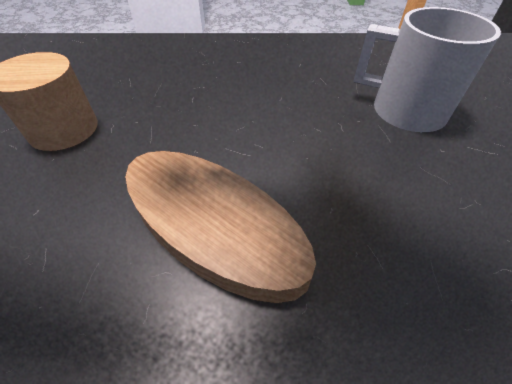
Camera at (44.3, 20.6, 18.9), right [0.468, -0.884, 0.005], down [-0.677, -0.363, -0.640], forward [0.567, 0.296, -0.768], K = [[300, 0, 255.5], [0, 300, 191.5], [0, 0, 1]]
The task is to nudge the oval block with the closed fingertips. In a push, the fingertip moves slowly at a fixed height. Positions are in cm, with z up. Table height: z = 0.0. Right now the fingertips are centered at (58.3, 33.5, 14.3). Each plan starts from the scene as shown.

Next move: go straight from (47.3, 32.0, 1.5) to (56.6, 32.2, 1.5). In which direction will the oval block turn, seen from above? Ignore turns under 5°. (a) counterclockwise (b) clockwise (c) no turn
b

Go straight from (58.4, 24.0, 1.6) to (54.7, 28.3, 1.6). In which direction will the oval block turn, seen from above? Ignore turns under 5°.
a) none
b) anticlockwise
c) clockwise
a

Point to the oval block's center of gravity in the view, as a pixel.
(211, 216)
